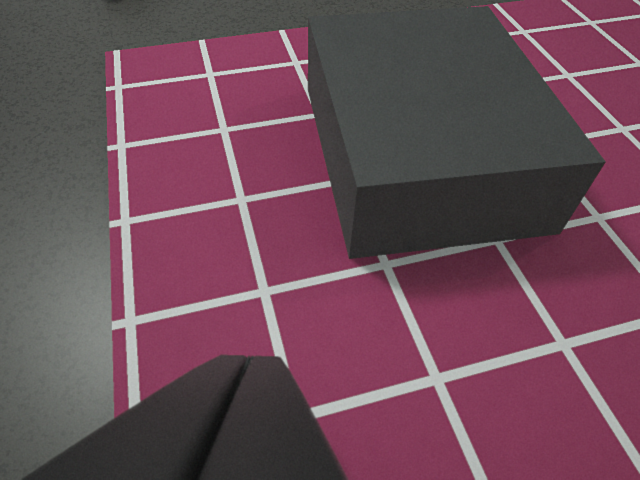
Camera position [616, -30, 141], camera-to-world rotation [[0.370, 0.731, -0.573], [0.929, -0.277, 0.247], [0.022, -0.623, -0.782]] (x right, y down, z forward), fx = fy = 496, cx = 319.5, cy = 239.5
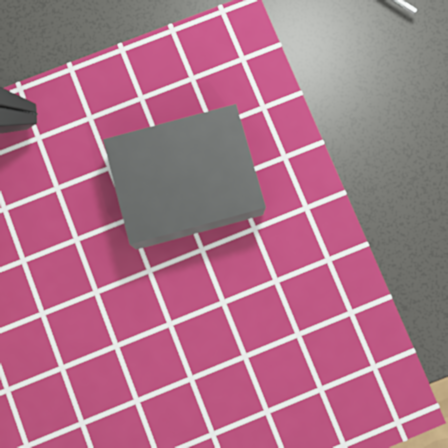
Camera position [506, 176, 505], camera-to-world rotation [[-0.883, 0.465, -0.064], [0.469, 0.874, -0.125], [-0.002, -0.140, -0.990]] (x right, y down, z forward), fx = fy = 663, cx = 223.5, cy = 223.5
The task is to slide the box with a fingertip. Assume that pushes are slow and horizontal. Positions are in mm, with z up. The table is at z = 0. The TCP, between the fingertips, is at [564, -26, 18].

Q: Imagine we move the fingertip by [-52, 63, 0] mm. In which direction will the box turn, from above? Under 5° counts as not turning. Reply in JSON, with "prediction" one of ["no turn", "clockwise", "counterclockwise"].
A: {"prediction": "no turn"}
